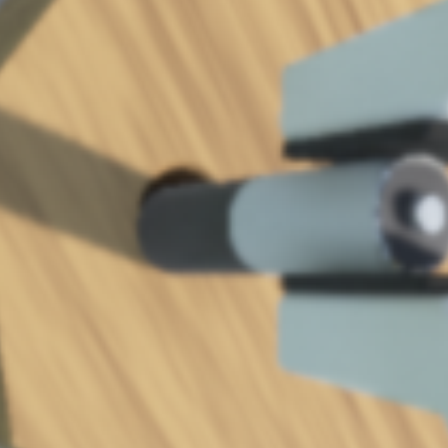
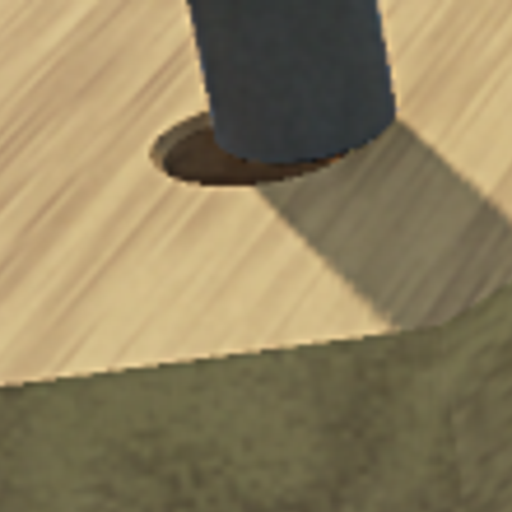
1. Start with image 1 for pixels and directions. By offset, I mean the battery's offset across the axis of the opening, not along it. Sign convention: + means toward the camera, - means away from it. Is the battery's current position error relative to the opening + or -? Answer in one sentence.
The error is +.
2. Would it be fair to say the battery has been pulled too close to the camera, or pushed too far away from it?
pulled
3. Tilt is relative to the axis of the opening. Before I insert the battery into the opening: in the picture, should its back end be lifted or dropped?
Dropped
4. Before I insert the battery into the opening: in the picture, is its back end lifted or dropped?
Lifted
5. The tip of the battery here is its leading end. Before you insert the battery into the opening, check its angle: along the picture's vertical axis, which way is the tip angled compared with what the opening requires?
Down
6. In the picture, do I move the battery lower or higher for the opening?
Move it higher in the picture.
